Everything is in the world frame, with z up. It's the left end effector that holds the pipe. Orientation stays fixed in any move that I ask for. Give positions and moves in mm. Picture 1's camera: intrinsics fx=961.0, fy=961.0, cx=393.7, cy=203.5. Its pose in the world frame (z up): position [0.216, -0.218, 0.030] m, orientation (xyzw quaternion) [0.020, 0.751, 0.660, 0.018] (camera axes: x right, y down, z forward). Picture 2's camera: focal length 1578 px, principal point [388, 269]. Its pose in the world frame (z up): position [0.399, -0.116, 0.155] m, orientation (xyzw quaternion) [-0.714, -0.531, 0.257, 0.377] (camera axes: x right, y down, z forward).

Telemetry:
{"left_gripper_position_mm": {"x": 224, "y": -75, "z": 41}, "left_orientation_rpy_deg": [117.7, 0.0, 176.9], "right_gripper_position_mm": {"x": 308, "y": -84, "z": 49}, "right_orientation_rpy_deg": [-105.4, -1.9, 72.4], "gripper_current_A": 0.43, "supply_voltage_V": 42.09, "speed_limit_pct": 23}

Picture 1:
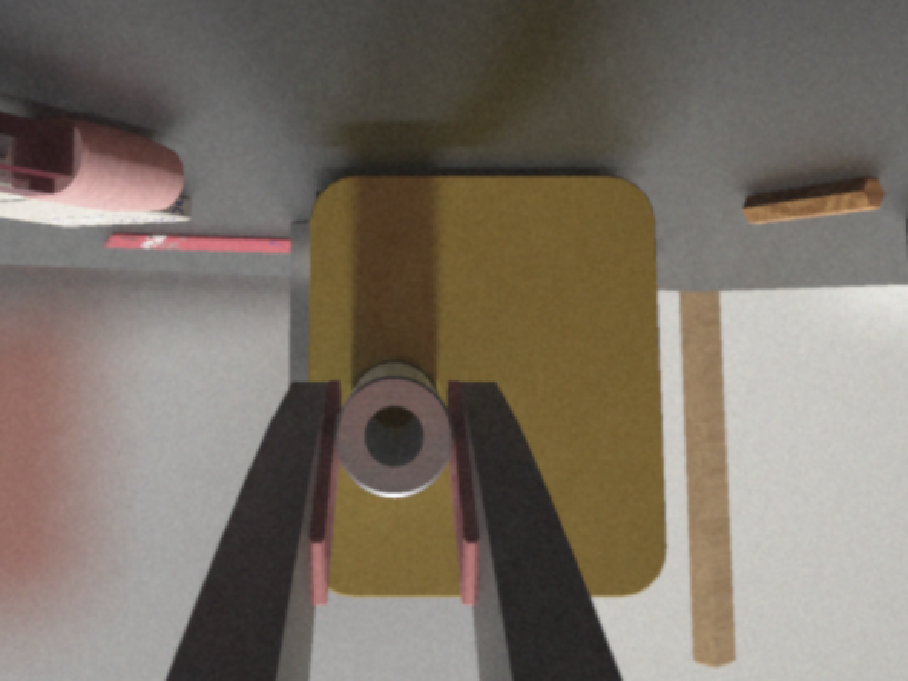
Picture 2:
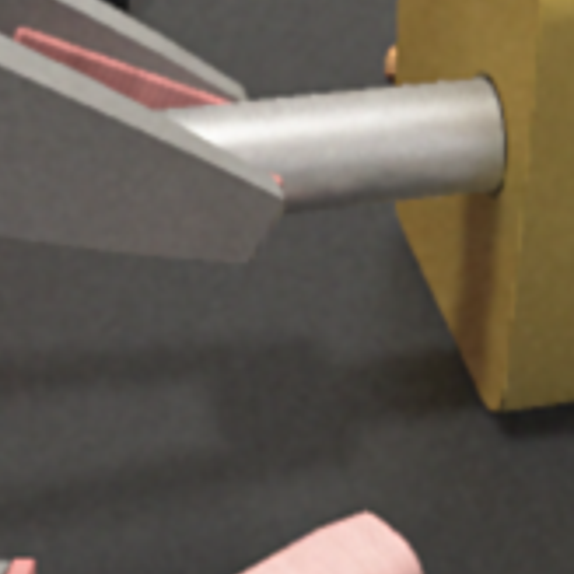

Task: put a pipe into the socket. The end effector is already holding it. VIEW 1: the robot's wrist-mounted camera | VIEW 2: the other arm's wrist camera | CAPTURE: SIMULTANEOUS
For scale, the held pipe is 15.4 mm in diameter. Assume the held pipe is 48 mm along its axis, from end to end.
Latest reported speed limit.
23%
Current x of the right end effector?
308
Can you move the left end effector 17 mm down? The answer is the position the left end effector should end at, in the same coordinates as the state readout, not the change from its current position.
{"x": 224, "y": -75, "z": 24}
